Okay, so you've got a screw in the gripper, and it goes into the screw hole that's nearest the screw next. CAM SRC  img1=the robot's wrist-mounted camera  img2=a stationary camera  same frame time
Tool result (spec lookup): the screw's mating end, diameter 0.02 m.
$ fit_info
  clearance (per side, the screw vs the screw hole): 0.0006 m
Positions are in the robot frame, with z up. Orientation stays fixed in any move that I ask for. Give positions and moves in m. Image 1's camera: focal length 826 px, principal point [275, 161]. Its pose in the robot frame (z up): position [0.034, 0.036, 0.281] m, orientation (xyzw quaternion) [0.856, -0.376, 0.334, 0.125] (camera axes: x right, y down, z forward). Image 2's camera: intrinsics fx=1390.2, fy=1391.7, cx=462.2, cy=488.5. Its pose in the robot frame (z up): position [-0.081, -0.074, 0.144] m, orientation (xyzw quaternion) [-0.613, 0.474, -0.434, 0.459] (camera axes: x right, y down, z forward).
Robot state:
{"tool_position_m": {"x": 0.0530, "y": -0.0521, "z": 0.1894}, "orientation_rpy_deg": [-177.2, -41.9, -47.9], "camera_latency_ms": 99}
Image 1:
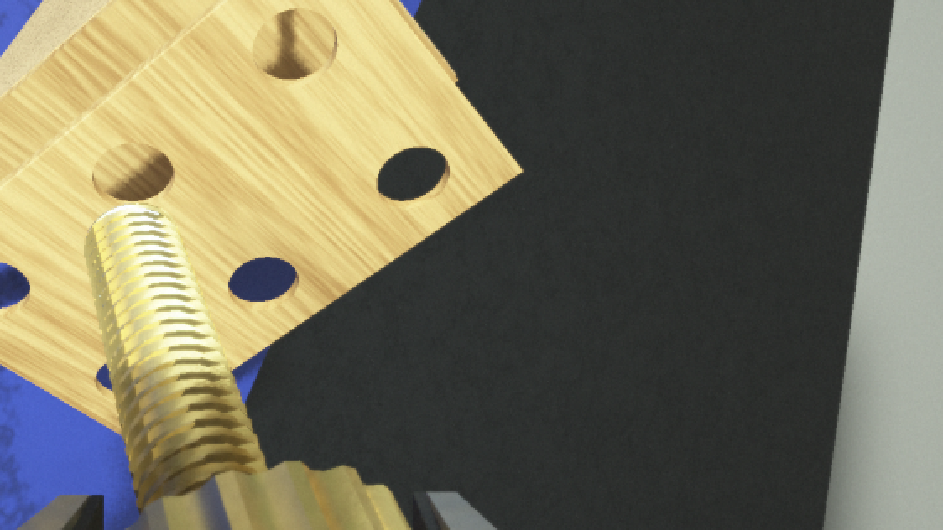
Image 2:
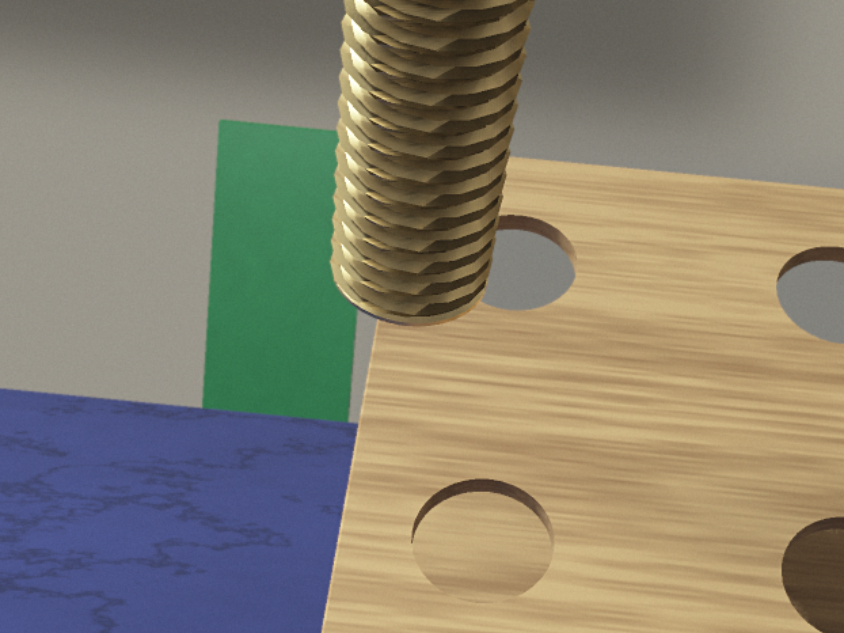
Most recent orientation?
[-177.2, -41.9, -47.9]
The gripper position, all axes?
{"x": 0.0530, "y": -0.0521, "z": 0.1894}
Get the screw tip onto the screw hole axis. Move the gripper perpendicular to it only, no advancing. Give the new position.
{"x": 0.0476, "y": -0.0648, "z": 0.1822}
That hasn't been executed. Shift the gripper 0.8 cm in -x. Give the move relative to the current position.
{"x": -0.0080, "y": 0.0000, "z": 0.0000}
